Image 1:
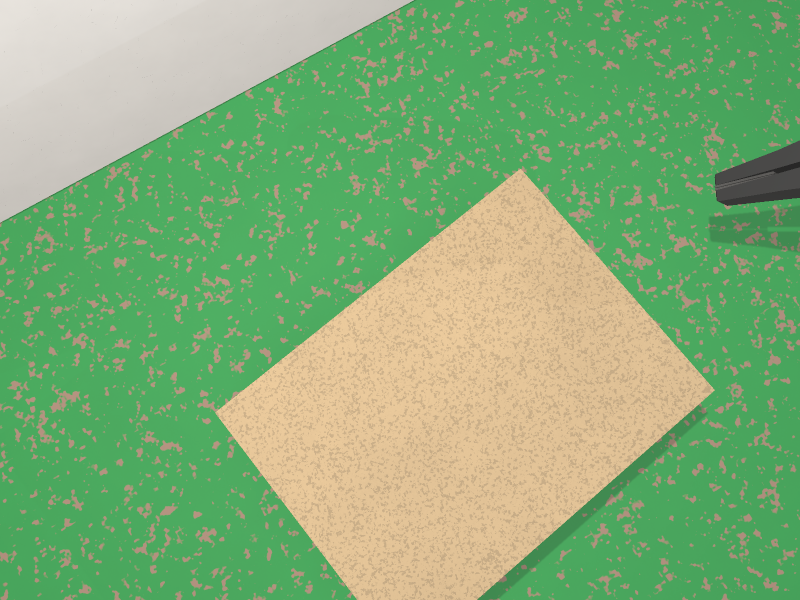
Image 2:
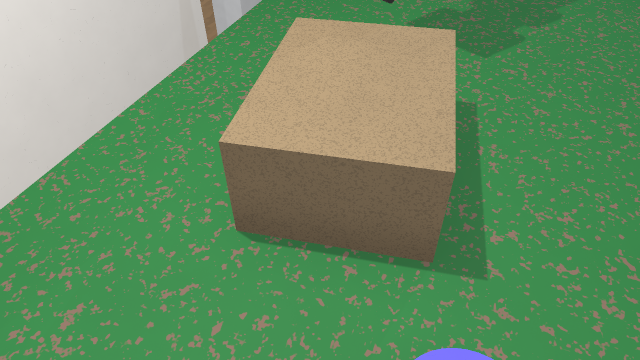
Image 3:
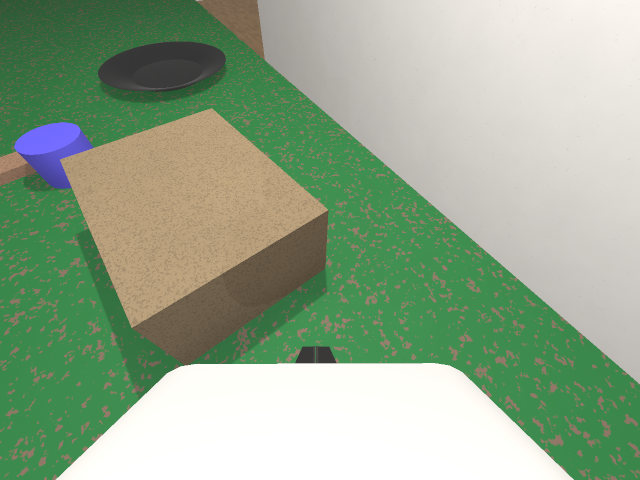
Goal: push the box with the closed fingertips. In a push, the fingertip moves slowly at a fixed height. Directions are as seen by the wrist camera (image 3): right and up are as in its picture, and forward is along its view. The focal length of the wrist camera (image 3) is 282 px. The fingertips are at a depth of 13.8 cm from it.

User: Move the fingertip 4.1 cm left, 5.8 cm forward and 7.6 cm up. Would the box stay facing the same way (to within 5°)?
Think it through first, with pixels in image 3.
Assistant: The push goes from [315, 356] to [258, 212].
In image 3, it goes mostly up.
The center of mass is at [200, 217]. Projected to the push's height, it's at [187, 188].
The push's line passes right of the center of mass.
Pushing up, right of the center of mass, turns it counterclockwise.
Answer: No
